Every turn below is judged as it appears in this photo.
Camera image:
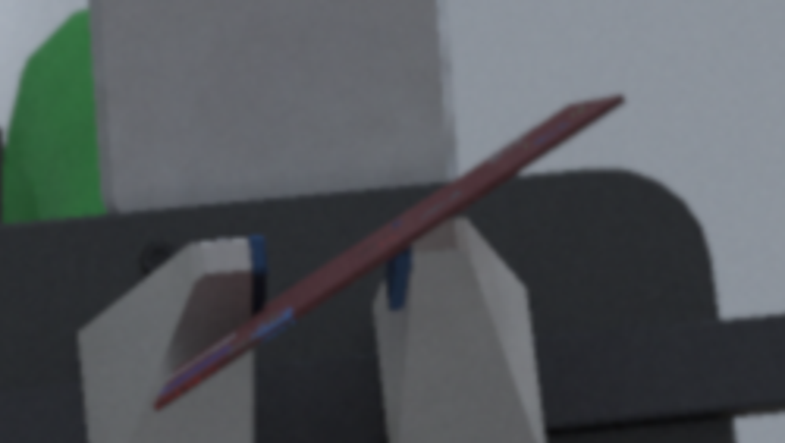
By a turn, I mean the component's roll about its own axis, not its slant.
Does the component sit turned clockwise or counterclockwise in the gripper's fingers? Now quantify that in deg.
Counterclockwise, 28.1°

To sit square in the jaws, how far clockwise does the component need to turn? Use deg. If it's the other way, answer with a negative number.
28.1
